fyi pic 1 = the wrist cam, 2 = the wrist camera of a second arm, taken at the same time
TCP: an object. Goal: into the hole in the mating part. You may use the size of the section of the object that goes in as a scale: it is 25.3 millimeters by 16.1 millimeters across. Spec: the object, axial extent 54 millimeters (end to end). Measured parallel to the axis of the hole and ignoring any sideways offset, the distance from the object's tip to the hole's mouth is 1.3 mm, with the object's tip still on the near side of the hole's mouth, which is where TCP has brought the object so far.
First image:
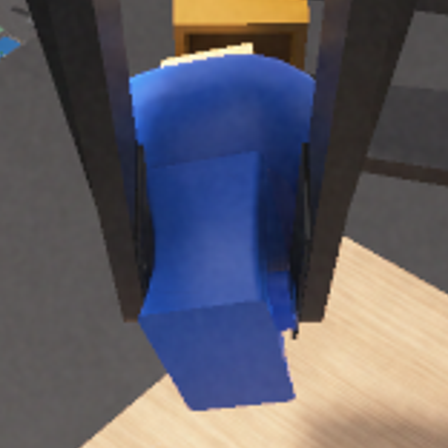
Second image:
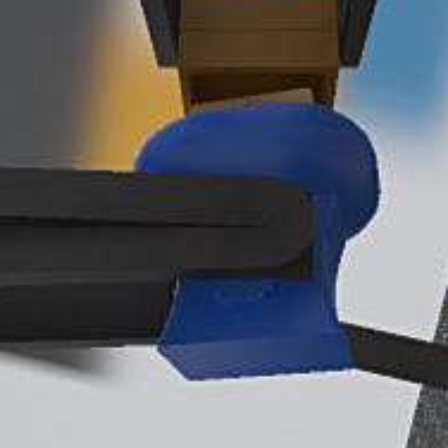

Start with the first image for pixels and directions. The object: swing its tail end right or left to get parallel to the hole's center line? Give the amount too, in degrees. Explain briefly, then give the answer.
Tip at (222, 105)
50 mm back along its center line: (223, 342)
If it were straight, that would be at (223, 342)
The difference has a component of 0.0 px left
At about 5.9 px/mm, that's 0.0 / 5.9 = 0.0 mm
Its tail end leans asin(0.0 / 50) = 0° that way
Answer: 0 degrees

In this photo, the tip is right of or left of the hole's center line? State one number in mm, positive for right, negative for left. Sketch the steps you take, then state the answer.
Tip at (222, 105), hole at (239, 99)
Gap along the axis ≈ 1.3 mm
Pushed straight in, it lands at (222, 99)
Its miss has a component of 17.2 px left
Scale that way ≈ 5.37 px/mm
Offset = 17.2 / 5.37 = 3.2 mm
Answer: -3.2

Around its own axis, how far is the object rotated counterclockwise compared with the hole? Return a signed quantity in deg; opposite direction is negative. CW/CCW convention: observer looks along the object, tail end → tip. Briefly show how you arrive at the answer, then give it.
Across its tip, its midline runs from (182, 112) to (262, 98)
Matched to the hole, that would run from (181, 105) to (263, 105)
So it's rolled about 13° counterclockwise
Answer: +13

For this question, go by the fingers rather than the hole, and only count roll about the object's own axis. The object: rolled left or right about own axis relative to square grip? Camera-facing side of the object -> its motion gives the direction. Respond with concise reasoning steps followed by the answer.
Across its tip, its midline runs from (182, 112) to (262, 98)
Square in the fingers, that would run from (181, 105) to (263, 105)
So it's rolled about 13° left
Answer: left

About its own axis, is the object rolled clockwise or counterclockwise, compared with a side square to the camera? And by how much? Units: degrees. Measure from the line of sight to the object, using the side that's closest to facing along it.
counterclockwise, 13 degrees
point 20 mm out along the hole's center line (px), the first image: (240, 188)
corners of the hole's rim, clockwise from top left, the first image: (188, 36), (292, 36), (282, 153), (194, 153)
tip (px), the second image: (258, 119)
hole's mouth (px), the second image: (258, 104)
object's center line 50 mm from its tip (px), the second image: (258, 339)
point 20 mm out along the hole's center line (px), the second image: (258, 185)
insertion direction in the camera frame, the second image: [0.00, -0.90, 0.43]
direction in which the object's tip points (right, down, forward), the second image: [0.00, -0.90, 0.43]
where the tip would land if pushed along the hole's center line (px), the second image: (258, 114)
